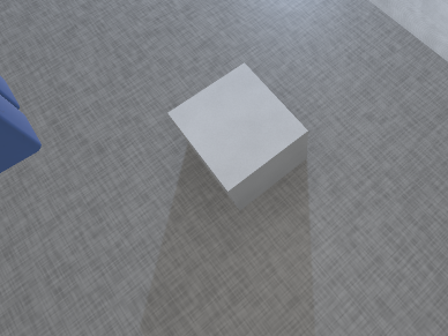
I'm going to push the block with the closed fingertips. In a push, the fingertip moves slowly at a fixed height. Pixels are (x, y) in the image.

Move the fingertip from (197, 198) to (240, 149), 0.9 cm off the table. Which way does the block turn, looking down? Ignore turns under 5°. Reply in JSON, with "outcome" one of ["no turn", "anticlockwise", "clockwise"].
{"outcome": "no turn"}
